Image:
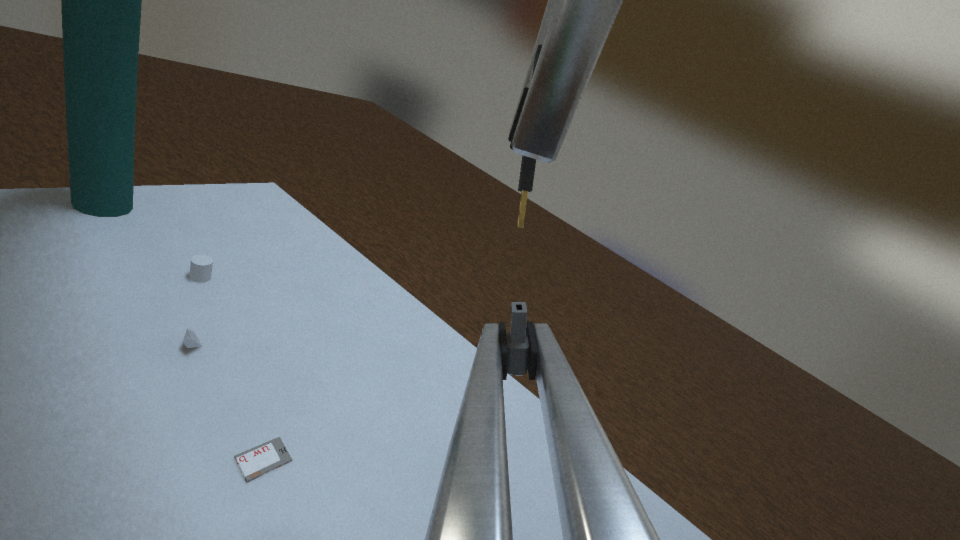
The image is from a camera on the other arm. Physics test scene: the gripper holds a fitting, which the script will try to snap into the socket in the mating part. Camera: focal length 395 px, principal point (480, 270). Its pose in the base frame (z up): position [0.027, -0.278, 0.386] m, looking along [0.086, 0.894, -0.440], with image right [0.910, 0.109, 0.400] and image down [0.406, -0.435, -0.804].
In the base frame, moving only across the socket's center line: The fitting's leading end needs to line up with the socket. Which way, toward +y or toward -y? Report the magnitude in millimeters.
-y, 4.6 mm
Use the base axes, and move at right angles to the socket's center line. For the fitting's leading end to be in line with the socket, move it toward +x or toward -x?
+x
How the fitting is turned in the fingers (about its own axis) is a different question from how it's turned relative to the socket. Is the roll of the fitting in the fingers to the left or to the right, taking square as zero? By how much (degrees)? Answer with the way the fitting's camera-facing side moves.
Unclear from this view: somewhere between 20 degrees left and 23 degrees right. I'd look again from closer, or from another side.
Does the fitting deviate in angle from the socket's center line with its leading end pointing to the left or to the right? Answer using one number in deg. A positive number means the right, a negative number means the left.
-4
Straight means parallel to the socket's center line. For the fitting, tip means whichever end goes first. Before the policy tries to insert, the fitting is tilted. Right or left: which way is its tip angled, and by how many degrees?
Left, 4 degrees
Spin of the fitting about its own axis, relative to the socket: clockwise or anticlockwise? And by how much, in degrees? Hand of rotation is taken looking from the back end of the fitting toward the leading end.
Can't tell exactly from this view: somewhere between 25 degrees clockwise and 18 degrees anticlockwise. A closer look or another angle would help.
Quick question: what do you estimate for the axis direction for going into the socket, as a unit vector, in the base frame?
[0.40, 0.00, -0.92]
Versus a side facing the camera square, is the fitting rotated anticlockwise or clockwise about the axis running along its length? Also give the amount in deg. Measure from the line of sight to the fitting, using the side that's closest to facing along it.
Unclear from this view: probably between 4 degrees clockwise and 39 degrees anticlockwise. A closer look or another angle would help.
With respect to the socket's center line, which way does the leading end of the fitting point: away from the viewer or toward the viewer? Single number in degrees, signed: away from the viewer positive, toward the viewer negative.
-17
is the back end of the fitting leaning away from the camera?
yes
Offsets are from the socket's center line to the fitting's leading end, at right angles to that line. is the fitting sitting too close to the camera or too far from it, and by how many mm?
too far from the camera, 4.6 mm
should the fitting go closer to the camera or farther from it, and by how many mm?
closer to the camera, 4.6 mm
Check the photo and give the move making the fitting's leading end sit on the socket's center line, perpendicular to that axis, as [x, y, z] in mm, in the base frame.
[1.1, -4.6, 0.5]
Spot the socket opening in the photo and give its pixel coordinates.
(519, 307)
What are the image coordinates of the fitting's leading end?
(520, 227)
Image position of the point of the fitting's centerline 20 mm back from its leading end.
(527, 169)
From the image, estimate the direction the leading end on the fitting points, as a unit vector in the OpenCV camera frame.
[-0.11, 0.98, 0.16]
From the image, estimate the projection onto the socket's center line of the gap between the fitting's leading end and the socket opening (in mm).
30.1 mm
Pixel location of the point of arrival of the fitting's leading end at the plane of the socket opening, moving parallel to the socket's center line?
(516, 300)
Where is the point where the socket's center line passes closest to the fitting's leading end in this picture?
(523, 232)
